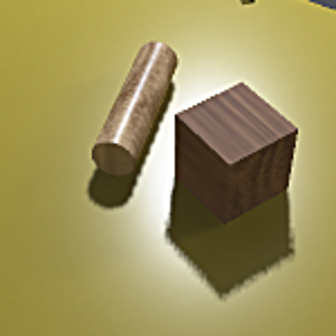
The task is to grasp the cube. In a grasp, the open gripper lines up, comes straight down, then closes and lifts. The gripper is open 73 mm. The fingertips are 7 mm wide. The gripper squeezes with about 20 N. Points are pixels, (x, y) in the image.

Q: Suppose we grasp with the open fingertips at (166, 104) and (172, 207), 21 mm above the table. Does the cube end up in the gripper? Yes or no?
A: No
